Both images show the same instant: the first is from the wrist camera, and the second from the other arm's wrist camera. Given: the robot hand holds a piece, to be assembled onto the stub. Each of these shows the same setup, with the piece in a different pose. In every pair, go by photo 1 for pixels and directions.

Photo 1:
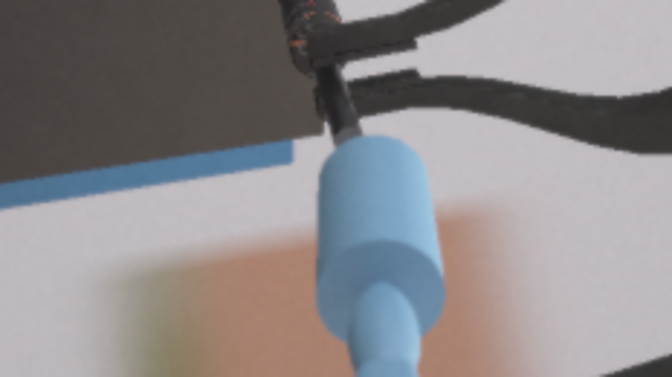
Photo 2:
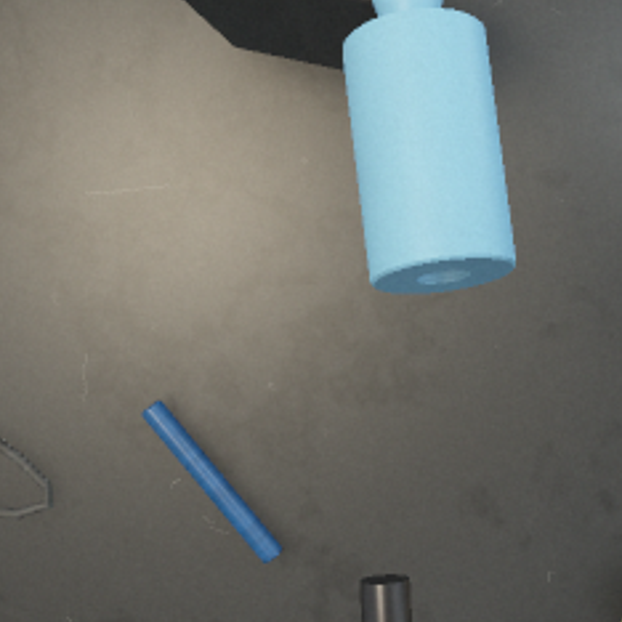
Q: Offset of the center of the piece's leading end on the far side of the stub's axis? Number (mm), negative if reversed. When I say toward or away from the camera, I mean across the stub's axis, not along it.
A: -7.4
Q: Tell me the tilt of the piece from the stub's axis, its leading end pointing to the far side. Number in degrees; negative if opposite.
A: -3
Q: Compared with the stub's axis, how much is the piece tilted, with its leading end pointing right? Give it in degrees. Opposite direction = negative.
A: 7
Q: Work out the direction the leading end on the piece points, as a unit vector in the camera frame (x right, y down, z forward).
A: [-0.06, -0.30, 0.95]
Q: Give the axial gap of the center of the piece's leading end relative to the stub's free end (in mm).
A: 30.5 mm

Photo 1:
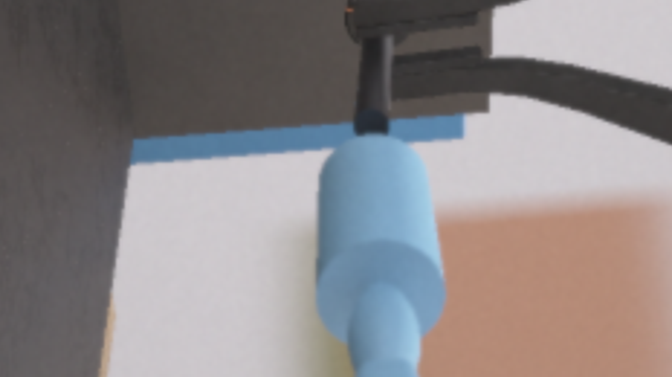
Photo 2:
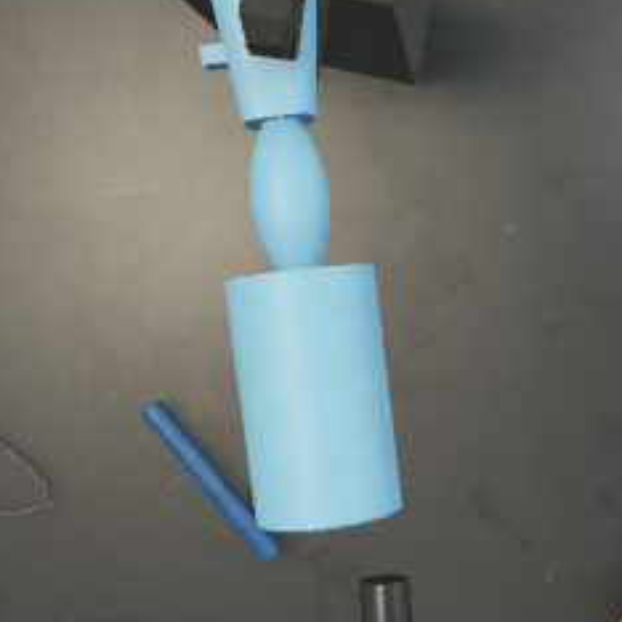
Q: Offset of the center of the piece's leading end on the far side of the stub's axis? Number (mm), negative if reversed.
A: 5.2
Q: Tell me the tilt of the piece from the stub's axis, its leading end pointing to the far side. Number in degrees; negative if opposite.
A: -3
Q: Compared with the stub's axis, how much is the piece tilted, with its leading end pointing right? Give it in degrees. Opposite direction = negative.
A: -4
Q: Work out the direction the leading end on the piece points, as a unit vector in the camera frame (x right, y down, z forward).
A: [-0.06, -0.30, 0.95]
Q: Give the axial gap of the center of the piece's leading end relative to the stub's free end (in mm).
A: 6.8 mm

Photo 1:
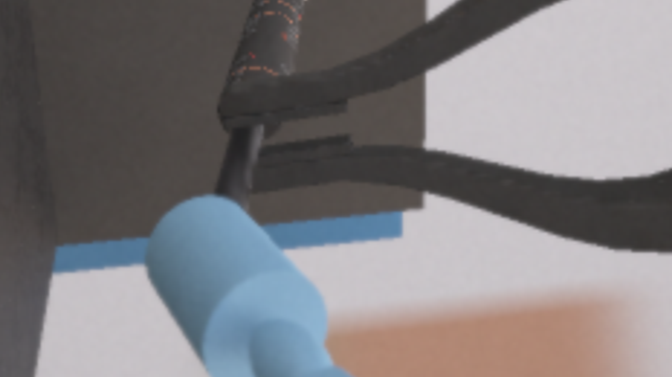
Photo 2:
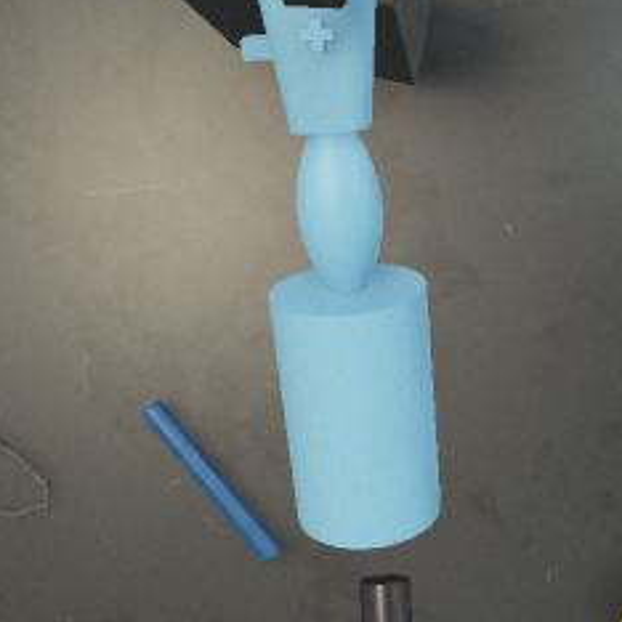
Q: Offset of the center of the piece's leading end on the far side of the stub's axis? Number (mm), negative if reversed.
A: 2.2
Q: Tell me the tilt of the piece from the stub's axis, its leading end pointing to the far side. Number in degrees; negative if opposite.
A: 8
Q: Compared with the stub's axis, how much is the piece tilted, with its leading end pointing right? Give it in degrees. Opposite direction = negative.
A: -23
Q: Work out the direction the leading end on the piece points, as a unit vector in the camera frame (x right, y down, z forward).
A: [-0.46, -0.13, 0.88]
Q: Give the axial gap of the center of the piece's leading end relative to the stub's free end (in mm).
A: 6.7 mm

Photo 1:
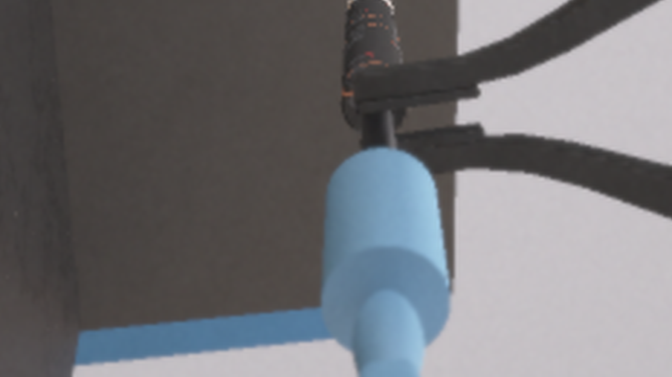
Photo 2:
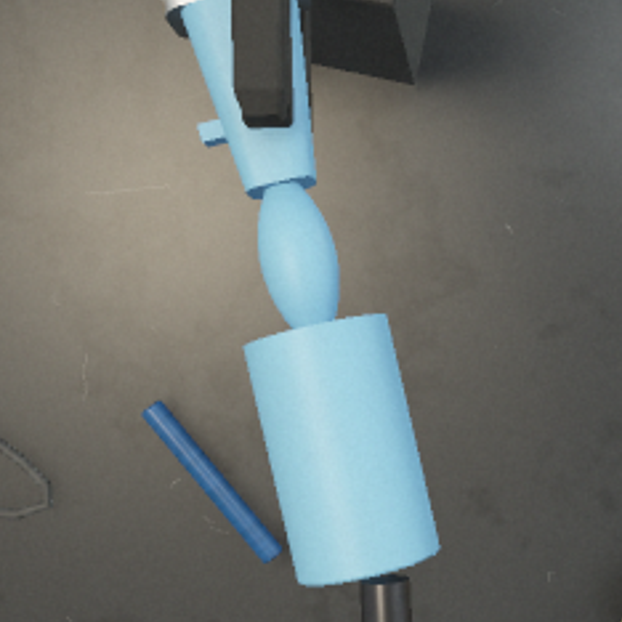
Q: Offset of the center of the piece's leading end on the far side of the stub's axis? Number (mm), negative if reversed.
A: 1.5
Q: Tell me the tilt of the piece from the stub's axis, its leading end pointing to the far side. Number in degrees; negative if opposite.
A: -10
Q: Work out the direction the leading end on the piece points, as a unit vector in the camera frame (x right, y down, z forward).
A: [-0.04, -0.25, 0.97]
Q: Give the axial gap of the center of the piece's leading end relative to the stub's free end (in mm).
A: 1.4 mm
